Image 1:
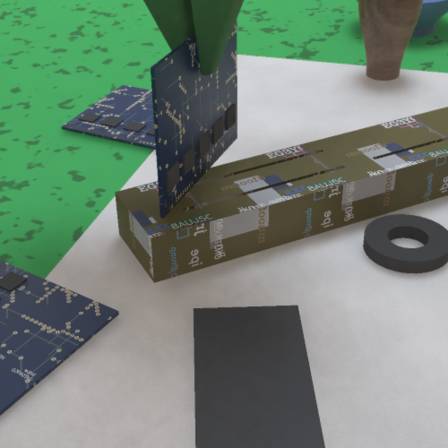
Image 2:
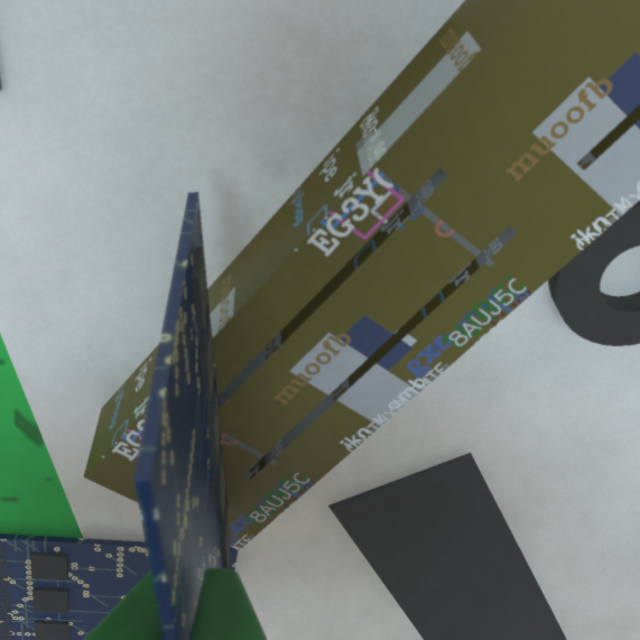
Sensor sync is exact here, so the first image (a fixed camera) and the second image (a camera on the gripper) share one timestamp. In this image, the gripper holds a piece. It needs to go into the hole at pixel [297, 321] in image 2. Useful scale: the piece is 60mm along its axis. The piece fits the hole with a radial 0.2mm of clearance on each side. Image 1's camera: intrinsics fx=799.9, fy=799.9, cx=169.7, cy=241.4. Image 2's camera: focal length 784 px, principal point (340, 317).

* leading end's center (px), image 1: (201, 175)
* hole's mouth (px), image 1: (247, 170)
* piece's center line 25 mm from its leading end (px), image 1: (200, 119)
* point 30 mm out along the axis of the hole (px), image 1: (247, 103)
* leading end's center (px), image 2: (211, 373)
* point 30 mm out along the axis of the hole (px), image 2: (303, 441)
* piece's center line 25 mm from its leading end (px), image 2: (201, 474)
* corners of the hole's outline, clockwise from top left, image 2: (435, 173), (444, 180), (185, 442), (176, 437)
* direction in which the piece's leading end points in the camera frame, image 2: [-0.07, -0.57, 0.82]
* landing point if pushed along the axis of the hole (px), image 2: (211, 372)
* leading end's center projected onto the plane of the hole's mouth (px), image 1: (201, 175)
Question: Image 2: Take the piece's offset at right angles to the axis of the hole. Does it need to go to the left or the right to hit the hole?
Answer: right
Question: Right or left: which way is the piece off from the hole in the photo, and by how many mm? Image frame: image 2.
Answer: Left, 15.0 mm
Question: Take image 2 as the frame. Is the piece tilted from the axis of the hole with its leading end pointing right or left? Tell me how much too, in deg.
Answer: 0°
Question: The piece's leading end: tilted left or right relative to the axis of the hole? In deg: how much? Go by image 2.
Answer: 0°
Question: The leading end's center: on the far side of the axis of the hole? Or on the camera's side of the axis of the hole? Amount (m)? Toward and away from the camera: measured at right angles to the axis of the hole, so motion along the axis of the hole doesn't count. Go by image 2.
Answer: 0.0119 m to the far side
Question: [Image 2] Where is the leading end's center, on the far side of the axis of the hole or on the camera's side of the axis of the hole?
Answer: far side
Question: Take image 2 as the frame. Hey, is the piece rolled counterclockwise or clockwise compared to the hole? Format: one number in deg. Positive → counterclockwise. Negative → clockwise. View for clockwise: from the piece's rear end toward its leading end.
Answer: 40
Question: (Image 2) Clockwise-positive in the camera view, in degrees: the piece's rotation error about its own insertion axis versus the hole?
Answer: -40°
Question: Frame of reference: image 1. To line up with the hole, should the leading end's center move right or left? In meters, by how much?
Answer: 0.0188 m right
